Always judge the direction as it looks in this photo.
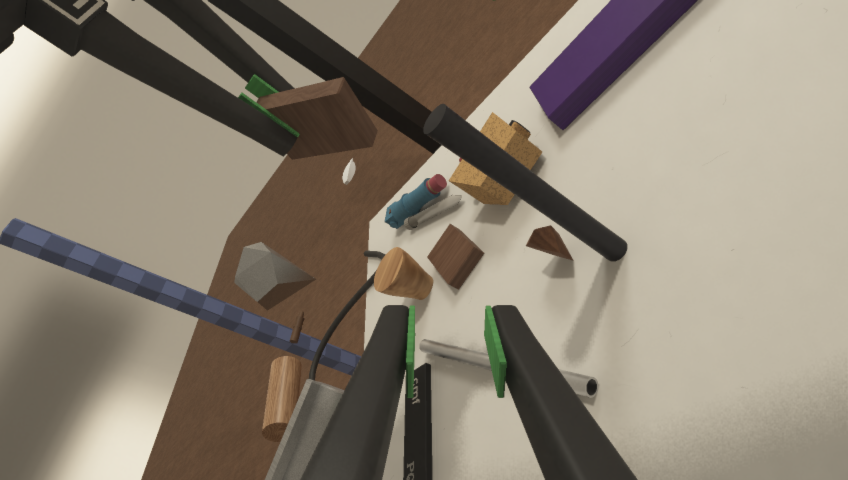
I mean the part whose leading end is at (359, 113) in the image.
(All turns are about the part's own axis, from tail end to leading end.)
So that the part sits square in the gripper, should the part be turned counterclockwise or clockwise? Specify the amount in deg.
Clockwise, 5°
